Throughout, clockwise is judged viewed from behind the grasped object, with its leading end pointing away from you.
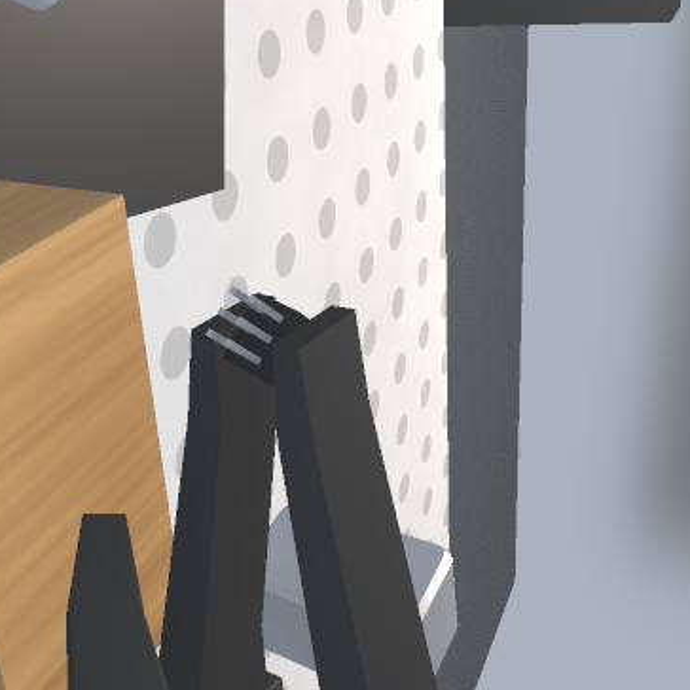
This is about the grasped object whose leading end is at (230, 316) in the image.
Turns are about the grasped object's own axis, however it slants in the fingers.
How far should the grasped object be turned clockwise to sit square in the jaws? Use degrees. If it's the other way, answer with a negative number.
+14.4
